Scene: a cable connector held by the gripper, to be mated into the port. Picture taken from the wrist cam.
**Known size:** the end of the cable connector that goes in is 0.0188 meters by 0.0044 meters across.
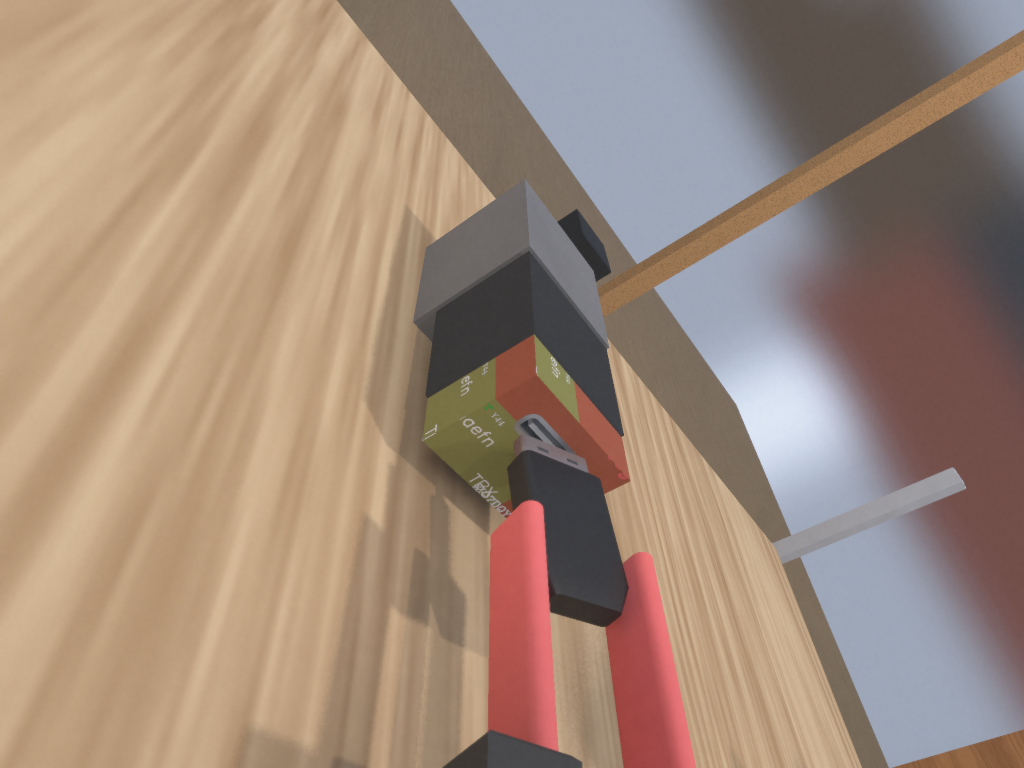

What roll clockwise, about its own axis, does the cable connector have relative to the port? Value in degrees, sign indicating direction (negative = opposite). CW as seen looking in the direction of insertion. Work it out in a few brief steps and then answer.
Across its tip, its midline runs from [516, 438] to [582, 464]
Matched to the port, that would run from [526, 429] to [571, 472]
So it's rolled about 20° counterclockwise
=> -20

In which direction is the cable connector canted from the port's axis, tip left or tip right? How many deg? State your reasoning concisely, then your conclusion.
Tip at [550, 451]
30 mm back along its center line: [572, 560]
If it were straight, that would be at [558, 556]
The difference has a component of 13.4 px right
At about 5.07 px/mm, that's 13.4 / 5.07 = 2.6 mm
Its back end leans asin(2.6 / 30) = 5° that way, so its tip points left
=> left, 5°

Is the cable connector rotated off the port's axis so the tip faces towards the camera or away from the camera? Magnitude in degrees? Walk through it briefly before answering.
If it were straight, the cable connector would be seen about 43° from end-on
It's seen about 47° from end-on
Its back end leans 47 - 43 = 4° away from the camera, so its tip points towards the camera
=> towards, 4°
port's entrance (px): [549, 446]
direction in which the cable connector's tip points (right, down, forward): [-0.11, -0.65, 0.75]
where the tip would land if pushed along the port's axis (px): [549, 445]
